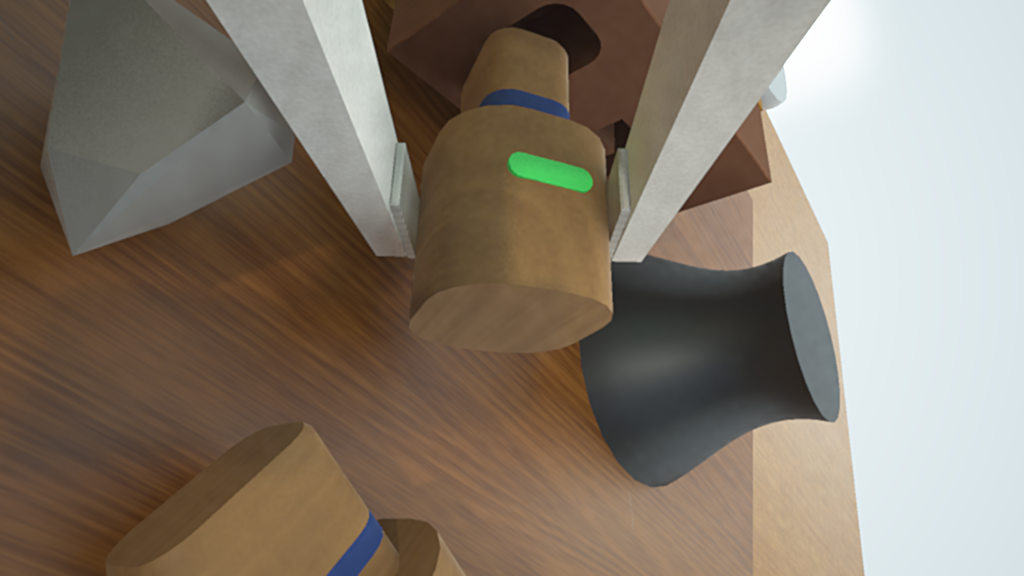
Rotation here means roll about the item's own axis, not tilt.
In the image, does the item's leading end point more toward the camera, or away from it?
Away
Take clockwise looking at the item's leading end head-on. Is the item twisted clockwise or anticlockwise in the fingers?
Anticlockwise
